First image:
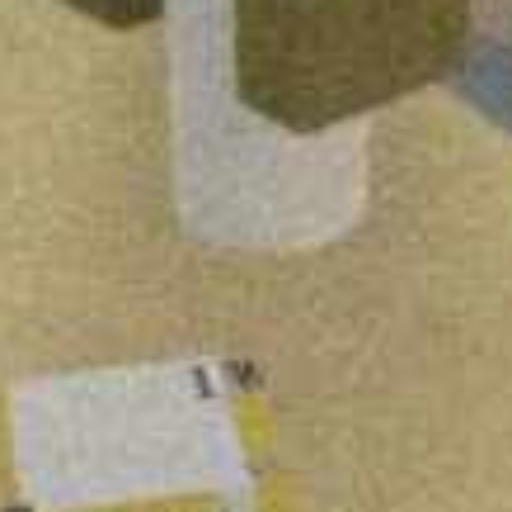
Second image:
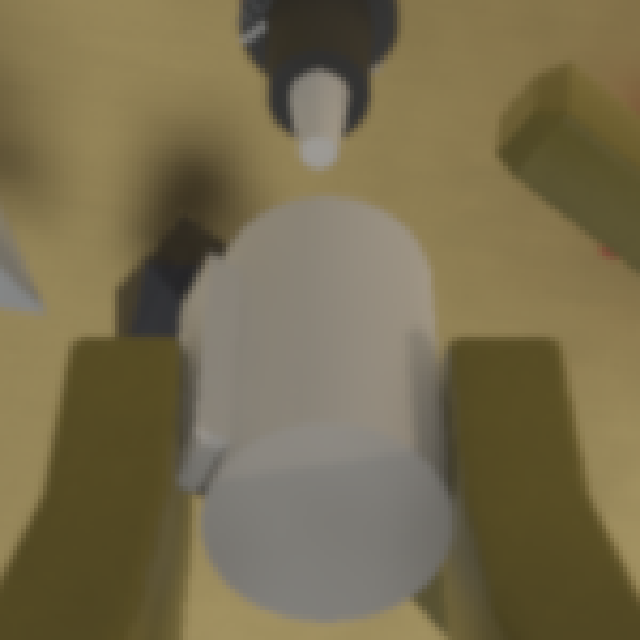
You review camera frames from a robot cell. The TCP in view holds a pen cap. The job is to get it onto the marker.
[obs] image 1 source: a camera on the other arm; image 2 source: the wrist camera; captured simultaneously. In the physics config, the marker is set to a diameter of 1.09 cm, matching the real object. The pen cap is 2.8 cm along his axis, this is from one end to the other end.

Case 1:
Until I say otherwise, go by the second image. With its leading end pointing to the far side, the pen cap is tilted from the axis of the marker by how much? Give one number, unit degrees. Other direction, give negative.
0.0
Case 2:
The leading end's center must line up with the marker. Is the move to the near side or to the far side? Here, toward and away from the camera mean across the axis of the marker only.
Far side
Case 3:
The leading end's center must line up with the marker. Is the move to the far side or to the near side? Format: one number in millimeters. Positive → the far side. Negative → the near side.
4
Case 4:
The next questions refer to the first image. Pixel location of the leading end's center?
(270, 202)
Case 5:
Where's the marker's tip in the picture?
(234, 481)
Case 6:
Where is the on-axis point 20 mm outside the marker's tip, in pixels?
(230, 309)
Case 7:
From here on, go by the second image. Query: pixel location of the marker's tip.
(318, 152)
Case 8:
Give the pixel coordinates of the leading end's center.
(325, 286)
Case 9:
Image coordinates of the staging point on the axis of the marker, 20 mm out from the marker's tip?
(319, 269)
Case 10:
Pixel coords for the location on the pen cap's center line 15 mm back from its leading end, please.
(325, 402)
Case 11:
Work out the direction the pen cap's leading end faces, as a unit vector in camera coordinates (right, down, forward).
[0.00, -0.50, 0.86]
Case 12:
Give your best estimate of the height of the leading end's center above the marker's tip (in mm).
29
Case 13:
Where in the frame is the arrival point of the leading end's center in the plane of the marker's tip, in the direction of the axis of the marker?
(323, 109)
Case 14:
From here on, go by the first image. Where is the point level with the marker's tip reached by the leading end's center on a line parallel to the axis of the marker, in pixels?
(272, 464)
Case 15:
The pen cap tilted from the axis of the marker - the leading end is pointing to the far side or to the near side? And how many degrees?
0.0°
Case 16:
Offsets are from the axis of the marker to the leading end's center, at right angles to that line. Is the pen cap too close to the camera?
No.
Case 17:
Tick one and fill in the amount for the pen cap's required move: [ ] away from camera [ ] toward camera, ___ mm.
Toward camera, 2 mm
